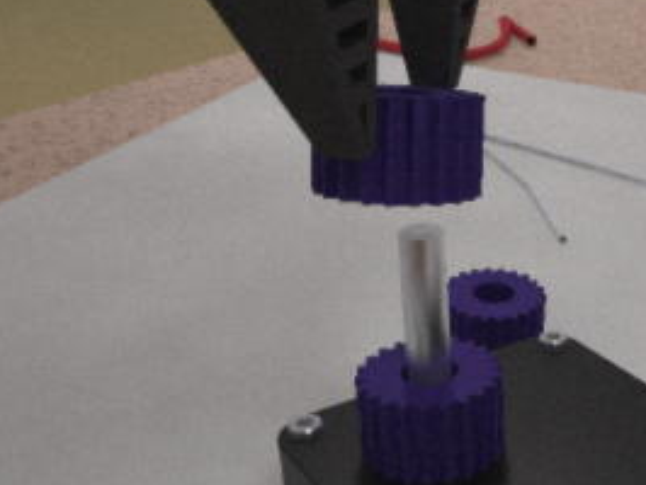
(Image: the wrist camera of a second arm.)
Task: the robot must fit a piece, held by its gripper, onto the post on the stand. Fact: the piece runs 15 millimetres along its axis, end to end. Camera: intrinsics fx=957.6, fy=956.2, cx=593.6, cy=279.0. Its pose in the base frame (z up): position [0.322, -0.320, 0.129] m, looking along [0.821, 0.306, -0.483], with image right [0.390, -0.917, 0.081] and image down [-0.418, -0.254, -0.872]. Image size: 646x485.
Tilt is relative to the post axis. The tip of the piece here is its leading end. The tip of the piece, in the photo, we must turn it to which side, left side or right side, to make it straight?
right
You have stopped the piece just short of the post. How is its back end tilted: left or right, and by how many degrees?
Right, 4°
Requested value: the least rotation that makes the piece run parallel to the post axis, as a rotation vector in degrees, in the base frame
[1, -10, 1]
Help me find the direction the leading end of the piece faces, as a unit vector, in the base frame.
[-0.22, -0.11, -0.97]
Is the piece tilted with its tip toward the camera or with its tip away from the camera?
It's tilted 9° with its tip toward the camera.
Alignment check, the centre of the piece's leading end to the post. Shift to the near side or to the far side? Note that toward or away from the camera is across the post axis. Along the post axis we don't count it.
far side
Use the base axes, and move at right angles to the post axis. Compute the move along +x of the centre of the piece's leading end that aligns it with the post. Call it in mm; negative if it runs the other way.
+6.8
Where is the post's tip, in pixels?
(420, 231)
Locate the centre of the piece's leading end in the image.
(398, 191)
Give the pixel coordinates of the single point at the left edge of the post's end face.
(397, 233)
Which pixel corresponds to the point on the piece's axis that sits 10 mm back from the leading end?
(399, 124)
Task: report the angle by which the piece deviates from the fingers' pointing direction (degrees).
15
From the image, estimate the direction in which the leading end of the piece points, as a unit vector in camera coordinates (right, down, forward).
[-0.06, 0.96, 0.26]
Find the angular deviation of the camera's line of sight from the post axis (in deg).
69
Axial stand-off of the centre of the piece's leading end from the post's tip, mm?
9.1 mm
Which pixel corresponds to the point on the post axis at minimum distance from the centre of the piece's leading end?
(417, 177)
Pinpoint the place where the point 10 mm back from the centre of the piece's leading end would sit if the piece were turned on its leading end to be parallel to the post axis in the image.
(393, 126)
